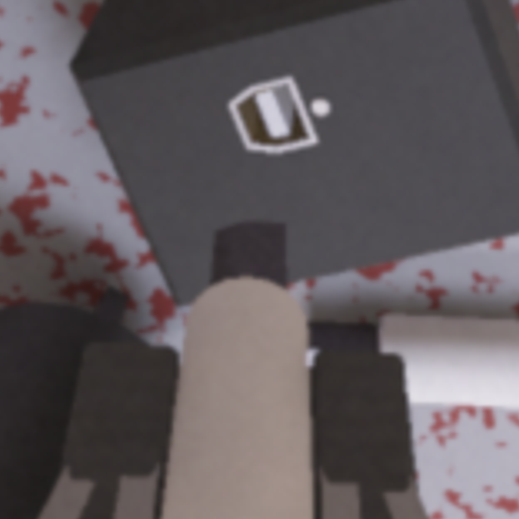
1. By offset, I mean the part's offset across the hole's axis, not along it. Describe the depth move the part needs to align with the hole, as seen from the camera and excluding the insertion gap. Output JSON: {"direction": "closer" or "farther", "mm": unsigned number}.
{"direction": "farther", "mm": 3.2}
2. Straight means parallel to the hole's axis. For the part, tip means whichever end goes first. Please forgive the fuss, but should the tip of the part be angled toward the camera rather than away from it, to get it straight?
Yes
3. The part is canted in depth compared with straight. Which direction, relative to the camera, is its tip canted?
Away from the camera
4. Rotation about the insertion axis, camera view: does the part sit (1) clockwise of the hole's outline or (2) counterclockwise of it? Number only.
1
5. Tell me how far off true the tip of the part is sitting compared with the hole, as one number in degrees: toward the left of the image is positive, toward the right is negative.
6°
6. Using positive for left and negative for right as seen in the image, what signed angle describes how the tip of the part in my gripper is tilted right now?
6°
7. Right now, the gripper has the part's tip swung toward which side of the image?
Left
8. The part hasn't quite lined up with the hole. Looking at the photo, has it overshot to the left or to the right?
It has overshot to the right.
